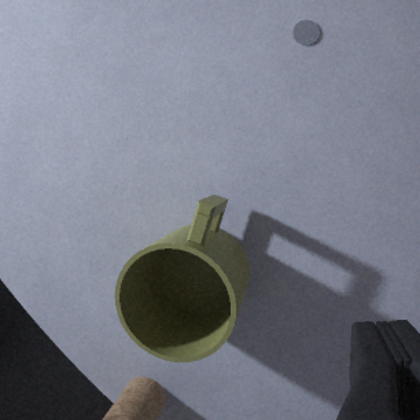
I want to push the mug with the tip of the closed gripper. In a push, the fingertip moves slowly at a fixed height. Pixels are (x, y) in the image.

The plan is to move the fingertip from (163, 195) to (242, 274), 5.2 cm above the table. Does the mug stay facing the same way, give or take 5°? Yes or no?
No
